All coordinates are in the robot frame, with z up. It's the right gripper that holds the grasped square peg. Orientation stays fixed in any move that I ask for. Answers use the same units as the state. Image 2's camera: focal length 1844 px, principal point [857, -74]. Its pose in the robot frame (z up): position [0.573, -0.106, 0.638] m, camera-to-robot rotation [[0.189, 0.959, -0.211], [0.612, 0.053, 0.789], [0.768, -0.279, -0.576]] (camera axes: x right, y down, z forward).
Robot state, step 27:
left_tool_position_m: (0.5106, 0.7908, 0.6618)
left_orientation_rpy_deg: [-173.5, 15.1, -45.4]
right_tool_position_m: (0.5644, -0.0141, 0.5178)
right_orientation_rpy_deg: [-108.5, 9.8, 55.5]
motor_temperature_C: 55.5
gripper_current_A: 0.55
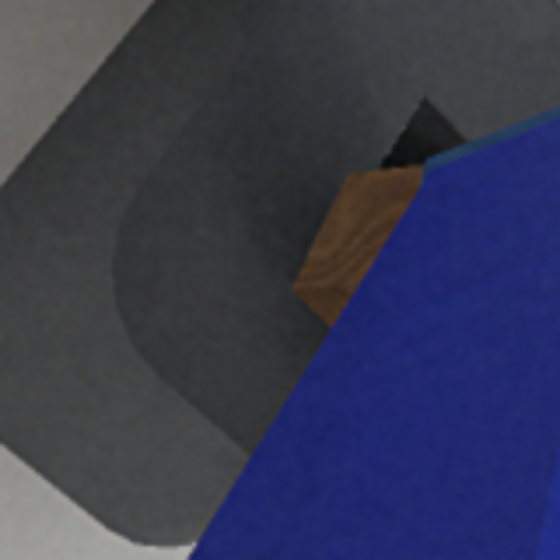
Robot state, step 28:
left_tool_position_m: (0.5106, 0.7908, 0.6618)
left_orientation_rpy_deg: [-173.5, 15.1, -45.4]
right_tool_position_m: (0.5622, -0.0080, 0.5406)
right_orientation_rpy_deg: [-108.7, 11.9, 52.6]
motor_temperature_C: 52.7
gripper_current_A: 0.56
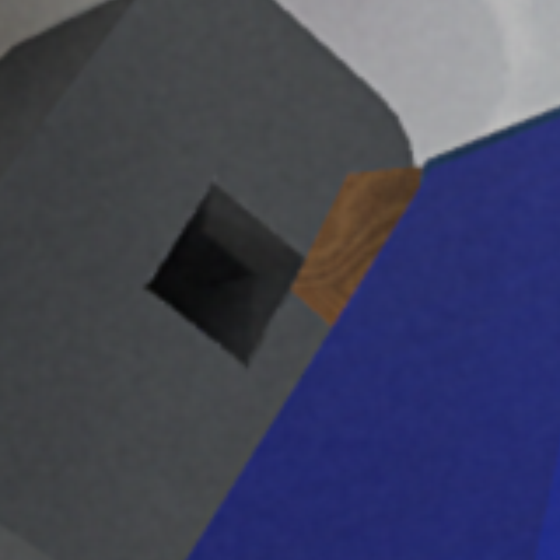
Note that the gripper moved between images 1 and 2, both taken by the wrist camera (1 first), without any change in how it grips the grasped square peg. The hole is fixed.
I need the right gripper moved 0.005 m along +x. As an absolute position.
(0.5672, -0.0080, 0.5406)

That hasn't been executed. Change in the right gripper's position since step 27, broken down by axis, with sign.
(-0.0022, 0.0061, 0.0228)

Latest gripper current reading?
0.56 A
